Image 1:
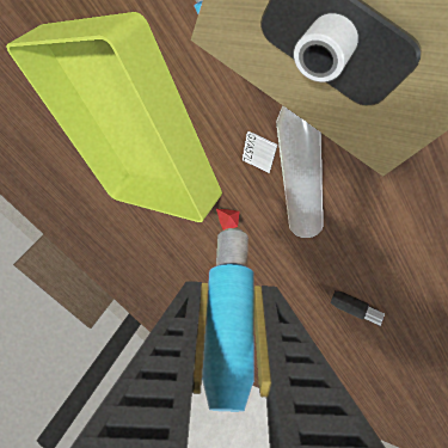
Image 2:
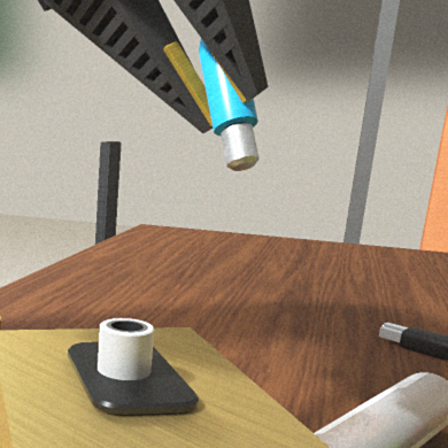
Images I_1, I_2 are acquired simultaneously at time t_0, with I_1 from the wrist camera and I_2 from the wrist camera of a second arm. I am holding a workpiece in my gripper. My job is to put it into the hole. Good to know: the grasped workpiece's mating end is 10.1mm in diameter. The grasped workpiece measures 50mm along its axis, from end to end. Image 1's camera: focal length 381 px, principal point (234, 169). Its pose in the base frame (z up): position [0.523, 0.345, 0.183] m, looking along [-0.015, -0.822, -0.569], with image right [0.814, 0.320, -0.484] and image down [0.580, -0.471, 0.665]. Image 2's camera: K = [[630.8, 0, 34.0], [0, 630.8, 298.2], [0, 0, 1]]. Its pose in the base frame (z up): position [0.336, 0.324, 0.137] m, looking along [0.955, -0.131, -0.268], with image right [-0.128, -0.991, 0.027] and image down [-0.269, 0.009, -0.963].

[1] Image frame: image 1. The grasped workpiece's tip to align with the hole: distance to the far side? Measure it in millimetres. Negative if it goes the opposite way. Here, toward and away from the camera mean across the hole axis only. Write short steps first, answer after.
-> Image 1: tip at (233, 232), hole at (317, 59)
Image 2: tip at (243, 166), hole at (127, 326)
Let g be the gap along the axis, d the offset away from image 1's camera, and s the offset to the right in image 1
s ≈ 8.7 mm
In image 1 it looks 59.8 mm out along the axis: 0.58 g + 0.81 d - 0.05 s = 59.8
In image 2 it looks 53.8 mm out along the axis: 0.95 g + 0.1 d + 0.28 s = 53.8
Solving: g = 50.0 mm, d = 38.6 mm
Final answer: -38.6
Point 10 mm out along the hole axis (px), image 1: (306, 75)
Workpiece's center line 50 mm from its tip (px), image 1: (226, 408)
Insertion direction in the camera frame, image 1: [0.48, -0.66, 0.57]
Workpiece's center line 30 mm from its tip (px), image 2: (226, 81)
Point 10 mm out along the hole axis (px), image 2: (129, 295)
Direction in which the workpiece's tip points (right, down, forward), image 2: [0.12, 0.98, -0.18]
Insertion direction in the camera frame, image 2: [-0.03, 0.96, 0.27]
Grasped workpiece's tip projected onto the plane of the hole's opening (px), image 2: (226, 314)
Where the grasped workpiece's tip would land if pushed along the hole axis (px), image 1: (292, 140)

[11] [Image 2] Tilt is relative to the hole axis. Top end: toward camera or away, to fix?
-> toward

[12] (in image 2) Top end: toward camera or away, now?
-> away
